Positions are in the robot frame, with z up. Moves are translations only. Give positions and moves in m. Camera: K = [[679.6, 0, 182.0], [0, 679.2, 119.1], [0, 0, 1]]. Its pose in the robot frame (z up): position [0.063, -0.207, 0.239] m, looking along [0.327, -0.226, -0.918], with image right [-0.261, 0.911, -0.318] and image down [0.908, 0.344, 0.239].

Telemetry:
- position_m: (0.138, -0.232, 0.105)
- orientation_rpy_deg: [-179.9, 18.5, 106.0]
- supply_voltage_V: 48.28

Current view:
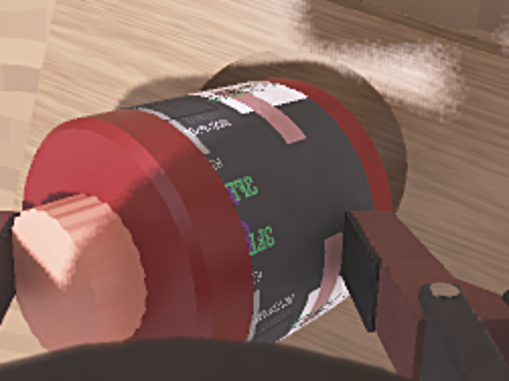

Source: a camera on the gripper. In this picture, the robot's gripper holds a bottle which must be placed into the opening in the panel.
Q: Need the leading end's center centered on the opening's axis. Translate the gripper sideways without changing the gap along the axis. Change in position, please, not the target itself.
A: (0.001, -0.005, 0.000)
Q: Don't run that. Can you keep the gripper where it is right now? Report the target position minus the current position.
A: (0.000, 0.000, 0.000)
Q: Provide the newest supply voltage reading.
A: 48.28 V
